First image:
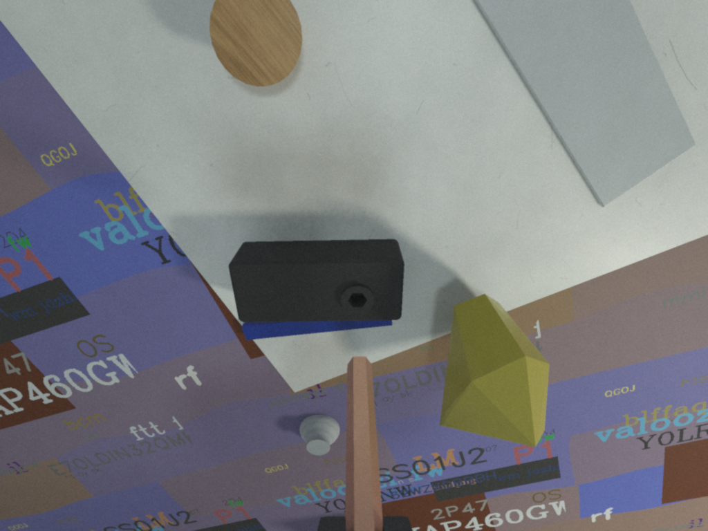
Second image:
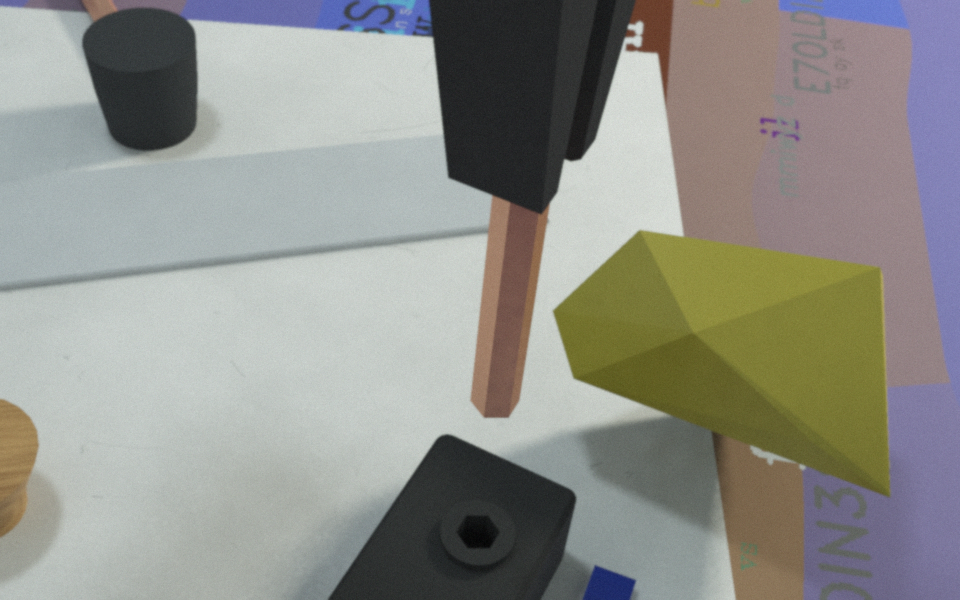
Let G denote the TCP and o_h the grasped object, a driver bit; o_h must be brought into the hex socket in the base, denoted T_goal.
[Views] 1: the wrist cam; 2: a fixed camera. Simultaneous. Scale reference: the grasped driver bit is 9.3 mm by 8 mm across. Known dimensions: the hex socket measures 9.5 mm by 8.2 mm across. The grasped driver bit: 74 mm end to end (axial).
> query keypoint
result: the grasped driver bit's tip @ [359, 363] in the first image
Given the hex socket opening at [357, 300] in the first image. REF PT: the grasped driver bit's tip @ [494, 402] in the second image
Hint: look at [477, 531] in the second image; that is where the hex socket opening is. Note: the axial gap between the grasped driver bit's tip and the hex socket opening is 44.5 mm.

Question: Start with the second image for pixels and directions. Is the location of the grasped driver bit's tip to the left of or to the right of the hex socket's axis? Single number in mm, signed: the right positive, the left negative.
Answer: 0
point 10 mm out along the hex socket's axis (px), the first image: [357, 312]
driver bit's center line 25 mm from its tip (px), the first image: [360, 417]
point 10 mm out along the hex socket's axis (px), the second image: [481, 505]
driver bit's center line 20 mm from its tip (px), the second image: [503, 331]
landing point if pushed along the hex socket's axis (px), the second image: [477, 531]
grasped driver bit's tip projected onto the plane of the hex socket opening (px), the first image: [357, 300]
